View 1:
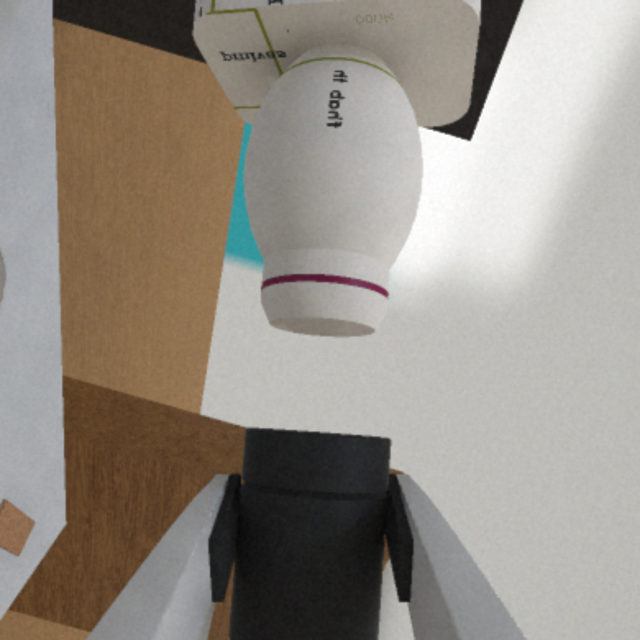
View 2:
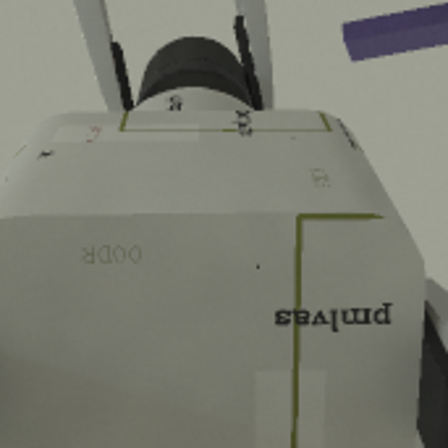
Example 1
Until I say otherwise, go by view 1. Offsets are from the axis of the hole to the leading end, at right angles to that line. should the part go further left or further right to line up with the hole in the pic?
further right
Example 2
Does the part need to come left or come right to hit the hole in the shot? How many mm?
Right, 0.9 mm
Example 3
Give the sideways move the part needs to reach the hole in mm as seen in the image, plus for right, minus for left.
+0.9 mm
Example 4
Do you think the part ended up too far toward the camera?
Yes
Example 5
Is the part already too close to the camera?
Yes
